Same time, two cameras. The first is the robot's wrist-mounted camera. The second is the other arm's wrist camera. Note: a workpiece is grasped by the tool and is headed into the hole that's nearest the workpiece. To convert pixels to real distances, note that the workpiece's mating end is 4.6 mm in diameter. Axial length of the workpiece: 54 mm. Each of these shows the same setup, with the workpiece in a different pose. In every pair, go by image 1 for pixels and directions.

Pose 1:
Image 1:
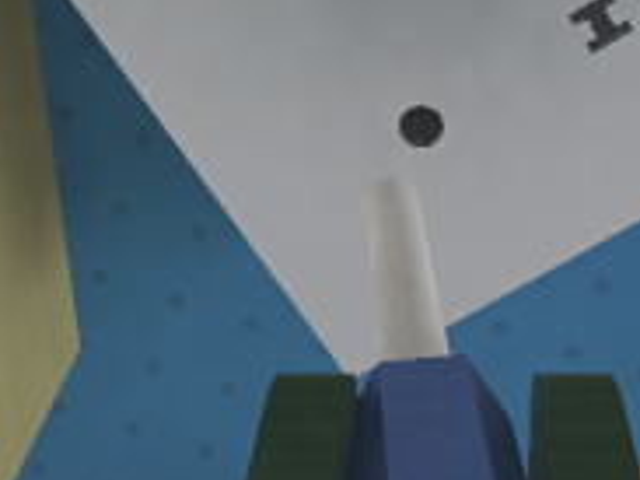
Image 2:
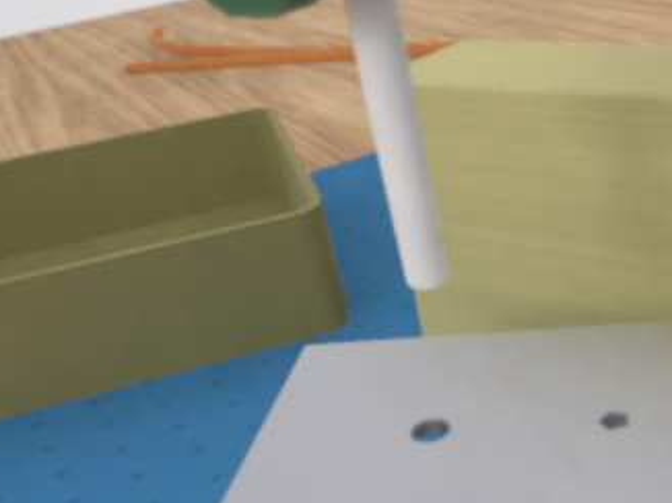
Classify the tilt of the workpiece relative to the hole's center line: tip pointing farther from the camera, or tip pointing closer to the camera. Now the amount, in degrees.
6 degrees farther
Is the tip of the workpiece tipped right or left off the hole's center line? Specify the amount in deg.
6 degrees left
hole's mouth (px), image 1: [421, 126]
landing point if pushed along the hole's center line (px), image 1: [400, 108]

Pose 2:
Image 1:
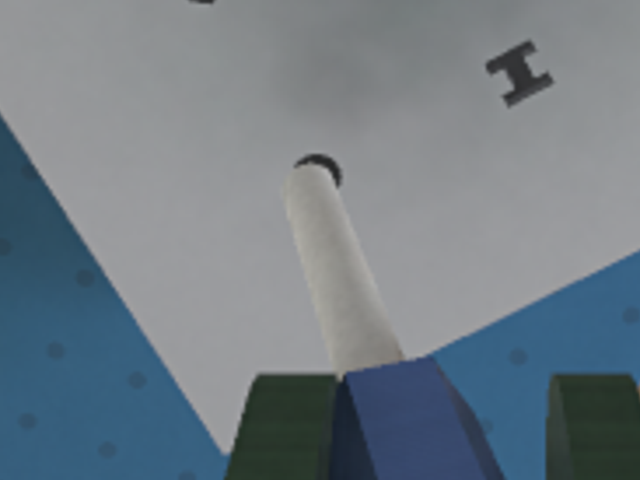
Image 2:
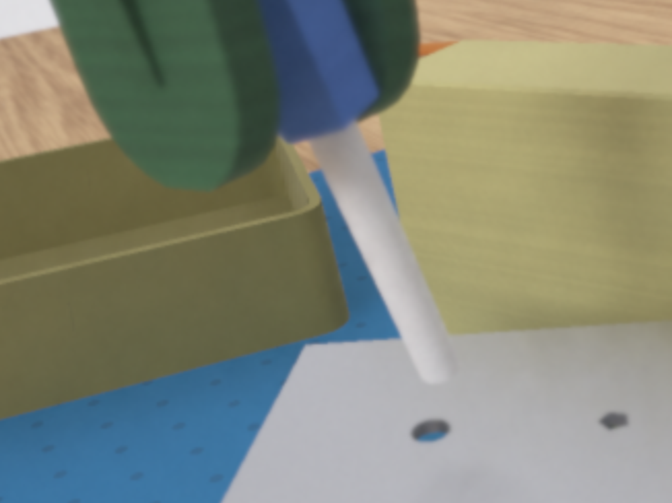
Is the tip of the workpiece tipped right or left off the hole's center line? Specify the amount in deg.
15 degrees left
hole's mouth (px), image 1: [316, 177]
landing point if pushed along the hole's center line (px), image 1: [318, 142]

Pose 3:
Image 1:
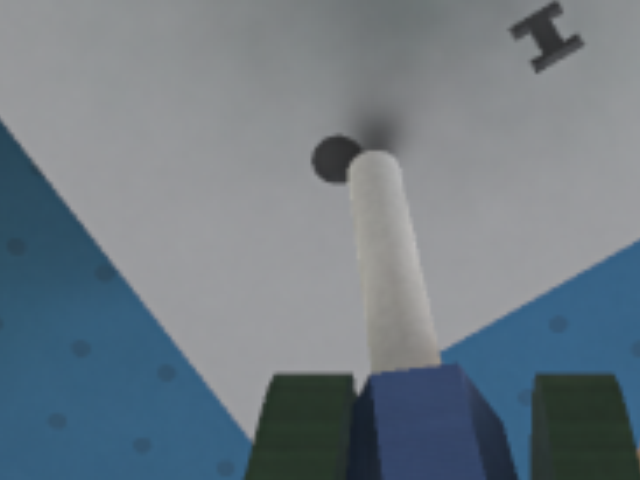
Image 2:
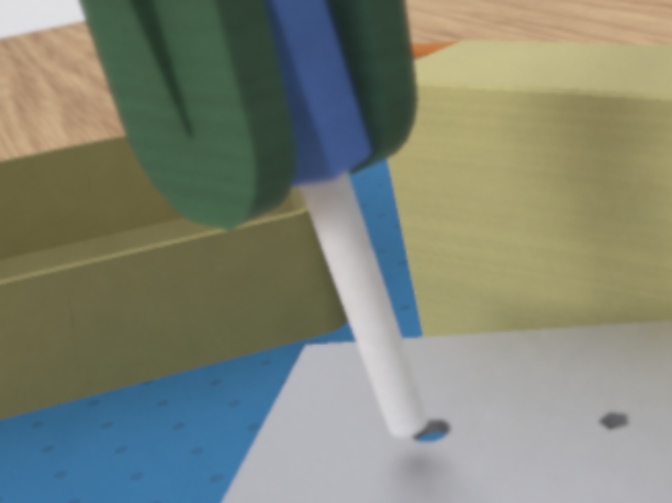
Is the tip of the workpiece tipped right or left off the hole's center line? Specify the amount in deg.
7 degrees left
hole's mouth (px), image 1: [338, 160]
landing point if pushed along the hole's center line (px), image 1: [375, 157]

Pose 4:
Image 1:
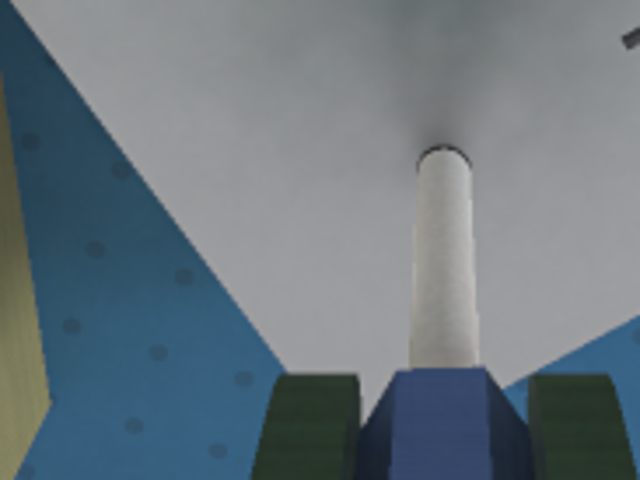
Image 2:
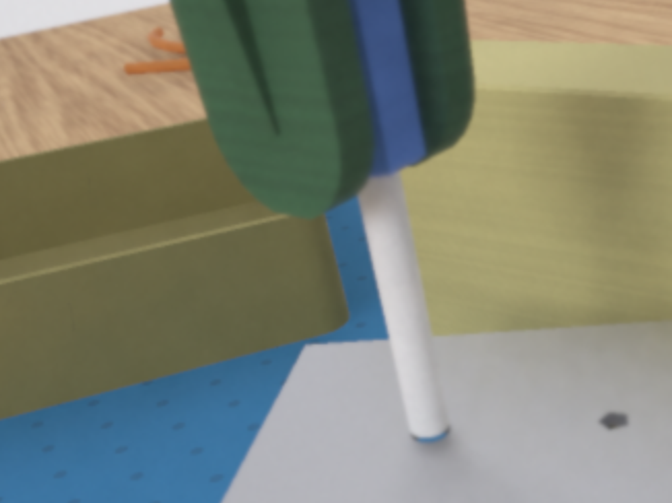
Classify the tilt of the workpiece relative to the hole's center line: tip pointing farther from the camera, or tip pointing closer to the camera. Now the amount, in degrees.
0 degrees
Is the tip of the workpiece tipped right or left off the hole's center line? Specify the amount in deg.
0 degrees
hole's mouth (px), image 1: [443, 169]
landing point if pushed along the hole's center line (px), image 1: [443, 169]
